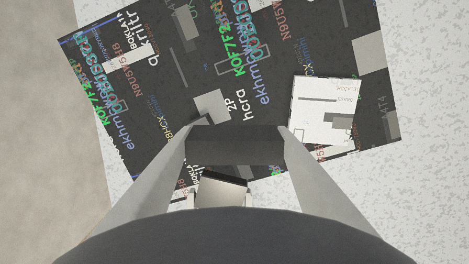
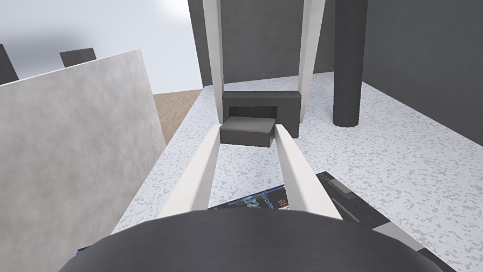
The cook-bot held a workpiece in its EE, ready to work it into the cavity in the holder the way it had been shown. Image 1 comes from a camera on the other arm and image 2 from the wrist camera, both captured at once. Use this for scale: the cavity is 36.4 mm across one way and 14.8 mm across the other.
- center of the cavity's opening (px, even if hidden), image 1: (224, 156)
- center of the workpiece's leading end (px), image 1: (225, 177)
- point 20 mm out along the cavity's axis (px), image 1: (225, 183)
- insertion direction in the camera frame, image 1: [0.00, -0.95, -0.30]
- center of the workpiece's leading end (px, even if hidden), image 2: (253, 124)
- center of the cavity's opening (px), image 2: (253, 115)
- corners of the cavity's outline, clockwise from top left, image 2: (228, 106), (277, 106), (276, 124), (229, 125)
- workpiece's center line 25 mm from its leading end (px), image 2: (244, 137)
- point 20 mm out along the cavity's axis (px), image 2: (253, 125)
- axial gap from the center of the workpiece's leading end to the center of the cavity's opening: 16 mm
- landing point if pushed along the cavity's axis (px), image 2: (252, 117)
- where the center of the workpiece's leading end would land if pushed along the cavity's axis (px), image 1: (224, 155)

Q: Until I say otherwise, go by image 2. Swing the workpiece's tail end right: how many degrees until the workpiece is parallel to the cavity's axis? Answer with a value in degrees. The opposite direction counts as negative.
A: 14

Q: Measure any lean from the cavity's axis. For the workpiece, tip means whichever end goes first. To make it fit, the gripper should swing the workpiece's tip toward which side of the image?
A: Left

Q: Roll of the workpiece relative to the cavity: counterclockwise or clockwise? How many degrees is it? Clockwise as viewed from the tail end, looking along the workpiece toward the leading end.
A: counterclockwise, 1°
